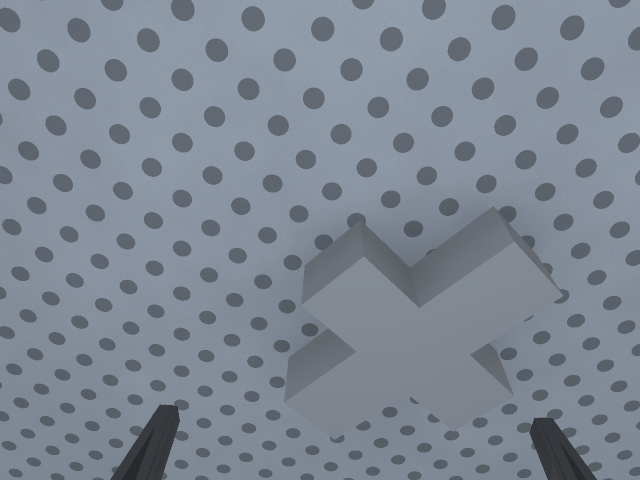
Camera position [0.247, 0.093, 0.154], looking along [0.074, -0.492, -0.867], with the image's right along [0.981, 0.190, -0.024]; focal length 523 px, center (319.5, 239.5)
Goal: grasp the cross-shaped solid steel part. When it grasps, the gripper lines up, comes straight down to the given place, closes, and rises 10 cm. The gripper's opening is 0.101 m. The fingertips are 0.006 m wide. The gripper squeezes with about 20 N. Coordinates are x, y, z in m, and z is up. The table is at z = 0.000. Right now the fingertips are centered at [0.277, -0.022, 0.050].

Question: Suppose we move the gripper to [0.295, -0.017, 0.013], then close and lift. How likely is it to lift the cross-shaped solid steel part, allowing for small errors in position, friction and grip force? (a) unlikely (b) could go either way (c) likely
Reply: c

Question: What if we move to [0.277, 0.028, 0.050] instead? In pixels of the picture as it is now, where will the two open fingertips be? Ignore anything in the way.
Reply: [191, 269] and [613, 282]

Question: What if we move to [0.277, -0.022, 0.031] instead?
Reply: [194, 367] and [512, 378]

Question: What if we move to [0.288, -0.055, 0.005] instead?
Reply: [231, 386] and [488, 394]
